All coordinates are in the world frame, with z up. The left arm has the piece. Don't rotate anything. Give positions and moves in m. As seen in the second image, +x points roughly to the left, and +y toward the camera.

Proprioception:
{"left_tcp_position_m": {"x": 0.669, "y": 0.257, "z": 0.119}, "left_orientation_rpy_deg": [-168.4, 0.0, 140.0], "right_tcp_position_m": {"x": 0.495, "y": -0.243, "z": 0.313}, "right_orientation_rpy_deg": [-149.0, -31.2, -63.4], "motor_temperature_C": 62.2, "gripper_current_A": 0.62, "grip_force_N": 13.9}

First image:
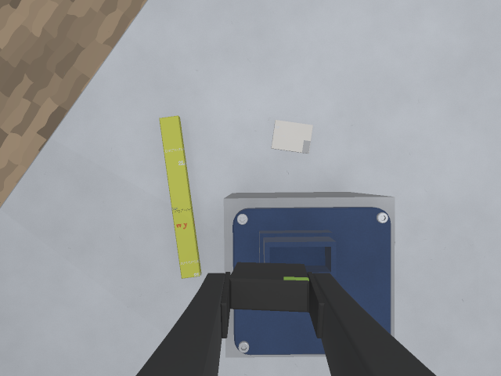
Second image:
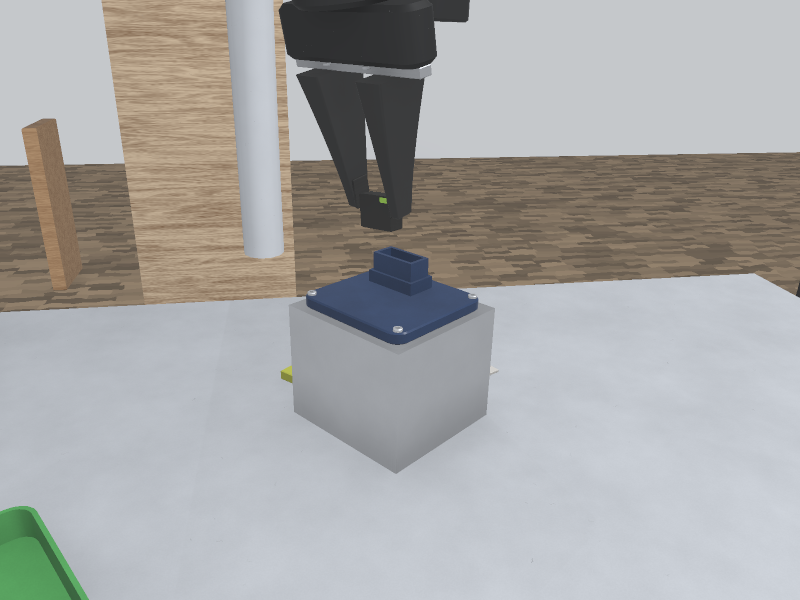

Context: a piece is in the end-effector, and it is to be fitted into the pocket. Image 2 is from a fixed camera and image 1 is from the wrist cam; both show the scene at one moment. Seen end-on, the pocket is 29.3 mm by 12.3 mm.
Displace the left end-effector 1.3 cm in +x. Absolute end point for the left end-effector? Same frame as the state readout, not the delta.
{"x": 0.682, "y": 0.257, "z": 0.119}
